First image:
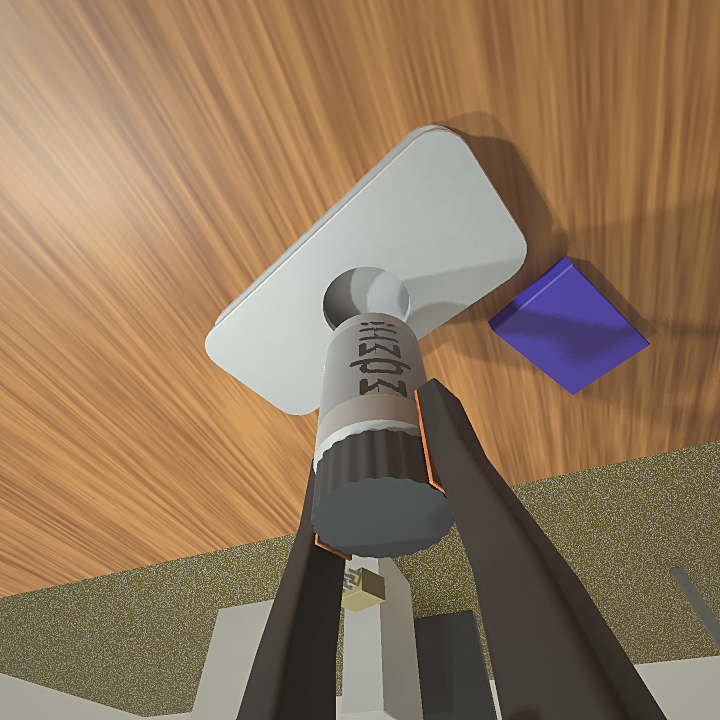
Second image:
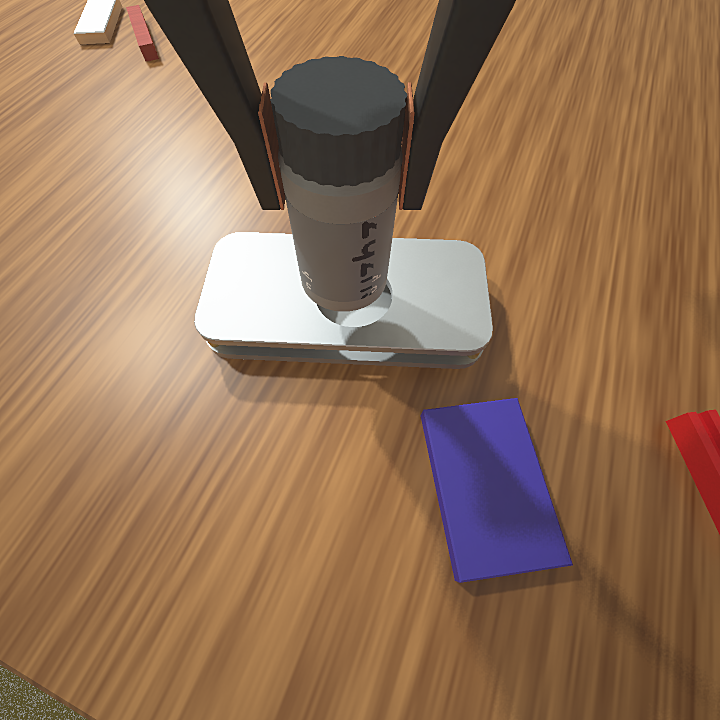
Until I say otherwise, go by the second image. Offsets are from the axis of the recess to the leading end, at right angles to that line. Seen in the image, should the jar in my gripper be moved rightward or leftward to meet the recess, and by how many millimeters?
Rightward, 3.5 mm
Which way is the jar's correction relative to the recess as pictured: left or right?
Right
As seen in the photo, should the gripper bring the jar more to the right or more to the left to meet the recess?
It should bring it more to the right.
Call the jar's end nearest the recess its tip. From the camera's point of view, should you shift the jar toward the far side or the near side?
The far side
